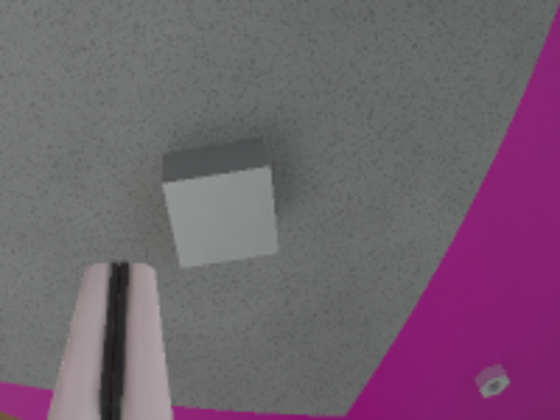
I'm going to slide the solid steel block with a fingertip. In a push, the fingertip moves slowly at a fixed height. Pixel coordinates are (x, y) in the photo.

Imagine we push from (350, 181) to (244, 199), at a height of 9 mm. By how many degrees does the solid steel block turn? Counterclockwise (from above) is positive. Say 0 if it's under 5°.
0
